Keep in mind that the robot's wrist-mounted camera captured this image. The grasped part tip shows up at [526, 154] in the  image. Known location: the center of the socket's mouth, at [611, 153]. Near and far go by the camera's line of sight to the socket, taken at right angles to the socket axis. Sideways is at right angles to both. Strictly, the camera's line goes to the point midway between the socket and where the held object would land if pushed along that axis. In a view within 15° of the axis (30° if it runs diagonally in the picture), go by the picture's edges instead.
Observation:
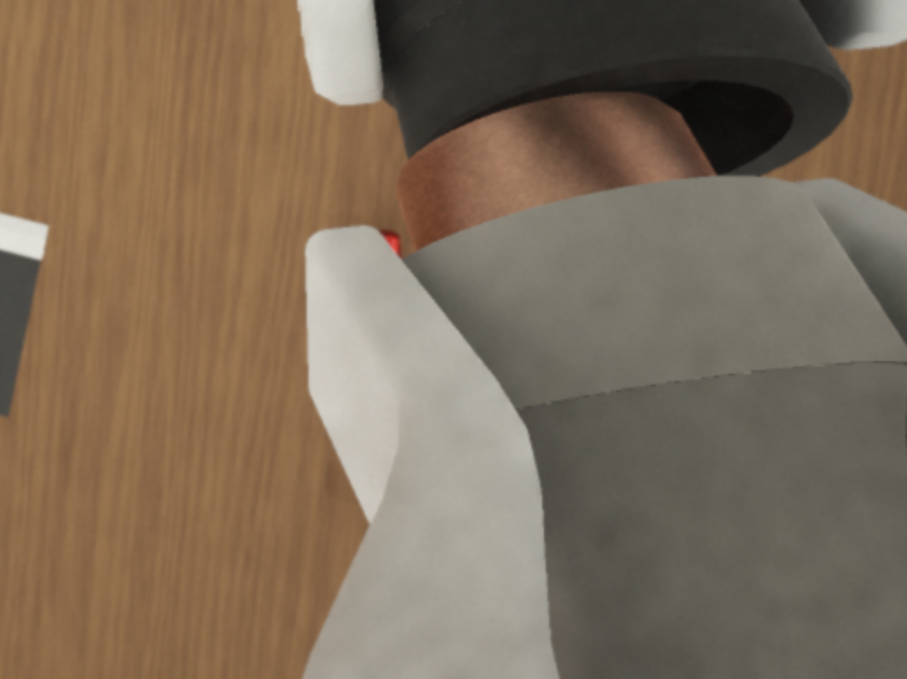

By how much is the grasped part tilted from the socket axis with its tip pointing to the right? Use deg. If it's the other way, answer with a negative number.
-5

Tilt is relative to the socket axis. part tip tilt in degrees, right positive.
-5

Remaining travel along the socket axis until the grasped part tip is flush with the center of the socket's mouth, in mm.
1.3 mm

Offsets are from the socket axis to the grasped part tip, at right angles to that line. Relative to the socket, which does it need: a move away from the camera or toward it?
away

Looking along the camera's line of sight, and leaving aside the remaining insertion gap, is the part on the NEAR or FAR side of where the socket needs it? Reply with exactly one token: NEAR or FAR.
NEAR

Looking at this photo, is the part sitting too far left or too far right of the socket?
It's sitting too far left.

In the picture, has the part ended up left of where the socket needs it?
Yes

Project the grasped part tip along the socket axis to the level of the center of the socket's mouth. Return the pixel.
[521, 139]

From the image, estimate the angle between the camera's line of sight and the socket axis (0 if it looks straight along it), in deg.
68

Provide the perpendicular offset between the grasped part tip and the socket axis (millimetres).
8.8
